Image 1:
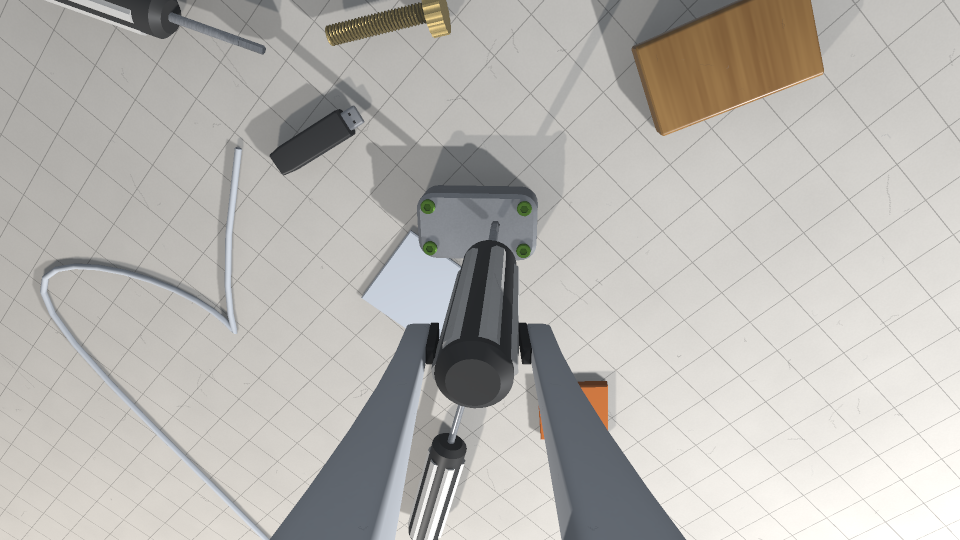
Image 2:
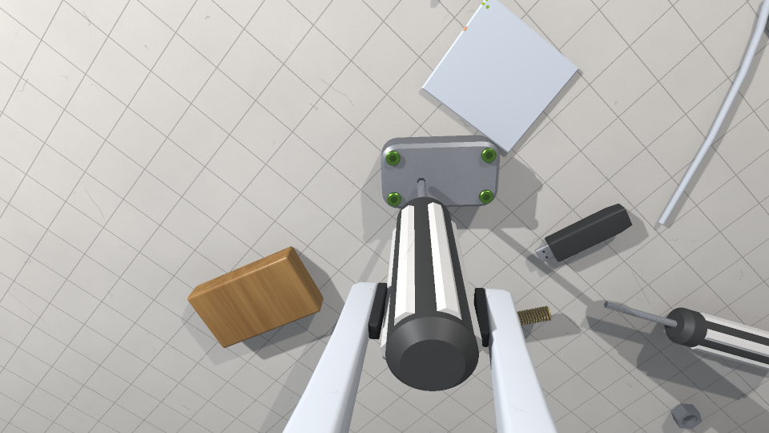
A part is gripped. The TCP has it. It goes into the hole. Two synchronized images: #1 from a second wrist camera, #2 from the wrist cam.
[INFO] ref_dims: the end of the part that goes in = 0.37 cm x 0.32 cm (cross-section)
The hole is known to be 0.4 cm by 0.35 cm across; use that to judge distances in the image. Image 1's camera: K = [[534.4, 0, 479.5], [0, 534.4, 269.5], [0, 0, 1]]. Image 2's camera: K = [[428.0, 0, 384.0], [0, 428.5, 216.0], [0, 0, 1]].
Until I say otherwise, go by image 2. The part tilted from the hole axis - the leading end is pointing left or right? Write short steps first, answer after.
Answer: Leading end at (421, 183)
50 mm back along its center line: (424, 231)
If it were straight, that would be at (430, 231)
The difference has a component of 6.1 px left
At about 3.03 px/mm, that's 6.1 / 3.03 = 2.0 mm
Its rear end leans asin(2.0 / 50) = 2° that way, so its leading end points right
So: right
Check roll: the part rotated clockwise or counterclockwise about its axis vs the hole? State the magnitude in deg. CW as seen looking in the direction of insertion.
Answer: Unclear from this view: somewhere between 24° clockwise and 5° counterclockwise. I'd look again from closer, or from another side.
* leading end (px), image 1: (494, 226)
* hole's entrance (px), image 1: (495, 224)
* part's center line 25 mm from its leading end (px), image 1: (492, 247)
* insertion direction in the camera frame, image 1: [0.11, -0.39, 0.91]
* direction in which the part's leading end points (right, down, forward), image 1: [0.07, -0.39, 0.92]
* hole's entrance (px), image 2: (421, 181)
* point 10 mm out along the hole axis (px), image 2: (422, 189)
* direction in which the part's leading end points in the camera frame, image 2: [0.06, -0.39, 0.92]
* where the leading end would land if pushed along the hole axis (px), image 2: (421, 181)
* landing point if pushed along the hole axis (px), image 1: (495, 224)
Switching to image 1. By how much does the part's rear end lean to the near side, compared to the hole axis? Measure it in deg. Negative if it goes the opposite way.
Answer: +1
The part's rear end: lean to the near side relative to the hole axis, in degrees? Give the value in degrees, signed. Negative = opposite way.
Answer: +1
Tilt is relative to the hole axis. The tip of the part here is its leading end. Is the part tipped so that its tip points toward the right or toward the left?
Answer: Its tip points toward the left.
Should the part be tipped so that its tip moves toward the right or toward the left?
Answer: Its tip should move toward the right.
